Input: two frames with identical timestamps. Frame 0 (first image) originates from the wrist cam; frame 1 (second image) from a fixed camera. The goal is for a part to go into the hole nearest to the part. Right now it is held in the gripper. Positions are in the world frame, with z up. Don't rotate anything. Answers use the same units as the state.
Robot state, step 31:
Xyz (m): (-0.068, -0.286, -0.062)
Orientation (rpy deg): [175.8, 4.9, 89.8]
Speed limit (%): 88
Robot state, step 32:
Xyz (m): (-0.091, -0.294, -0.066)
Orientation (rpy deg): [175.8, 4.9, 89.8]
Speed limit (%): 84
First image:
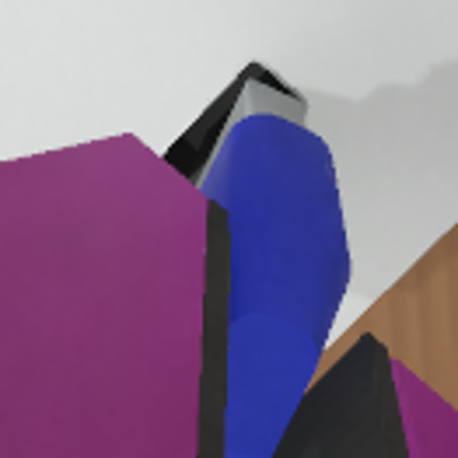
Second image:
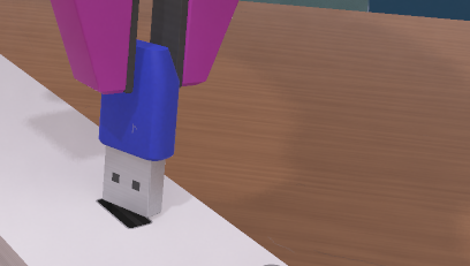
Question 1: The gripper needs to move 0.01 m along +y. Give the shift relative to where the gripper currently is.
(0.000, 0.010, 0.000)

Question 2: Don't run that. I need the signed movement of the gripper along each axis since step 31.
(-0.023, -0.008, -0.004)

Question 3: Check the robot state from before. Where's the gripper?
(-0.091, -0.294, -0.066)
